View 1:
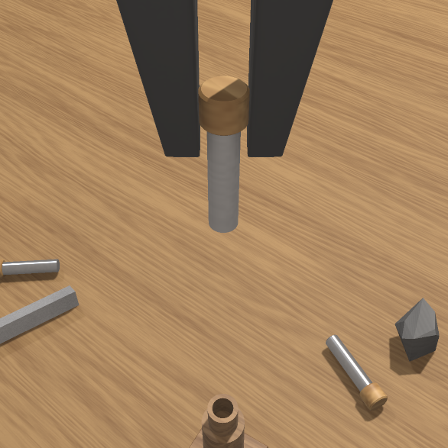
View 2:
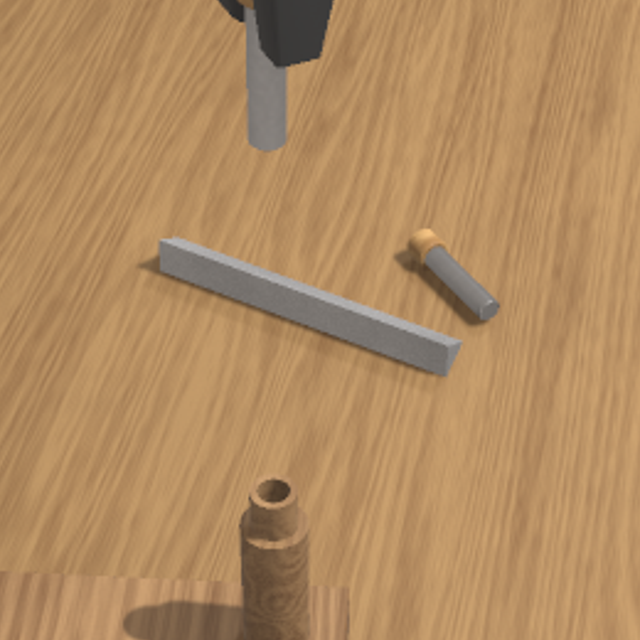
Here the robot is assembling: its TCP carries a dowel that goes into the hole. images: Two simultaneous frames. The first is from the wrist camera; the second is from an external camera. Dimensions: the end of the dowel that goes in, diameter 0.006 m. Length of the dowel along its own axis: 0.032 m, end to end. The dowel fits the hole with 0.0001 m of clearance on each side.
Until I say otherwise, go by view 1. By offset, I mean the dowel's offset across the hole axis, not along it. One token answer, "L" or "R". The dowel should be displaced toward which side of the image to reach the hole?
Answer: L
